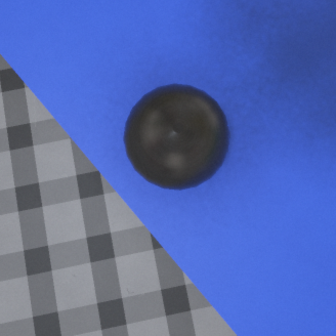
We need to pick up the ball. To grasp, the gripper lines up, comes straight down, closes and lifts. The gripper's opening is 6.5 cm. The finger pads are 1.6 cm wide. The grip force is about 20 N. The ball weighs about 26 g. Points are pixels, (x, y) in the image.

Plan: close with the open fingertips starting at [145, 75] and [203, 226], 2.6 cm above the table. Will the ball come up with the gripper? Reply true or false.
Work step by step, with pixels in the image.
Way in: clear.
The fingers overlap it by 1.7 cm from their tips.
Width at the pads: 4.2 cm
Once gripped, the pads press on it about 10° from head-on.
Weight: about 26 g
Center of mass: [176, 136], 0.3 cm horizontally from the middle of where it's gripped
The pads can hold that.
Answer: true
